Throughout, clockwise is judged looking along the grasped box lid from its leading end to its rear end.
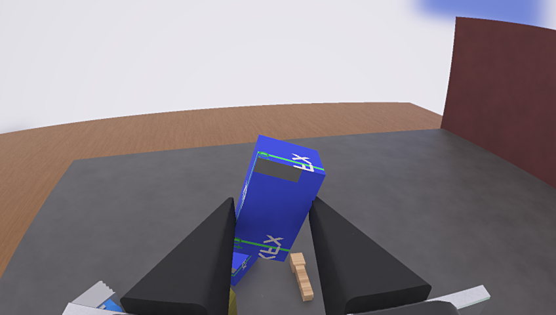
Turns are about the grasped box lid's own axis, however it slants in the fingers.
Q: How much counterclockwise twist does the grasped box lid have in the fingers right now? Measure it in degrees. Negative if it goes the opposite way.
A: 19
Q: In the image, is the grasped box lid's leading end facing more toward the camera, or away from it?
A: away
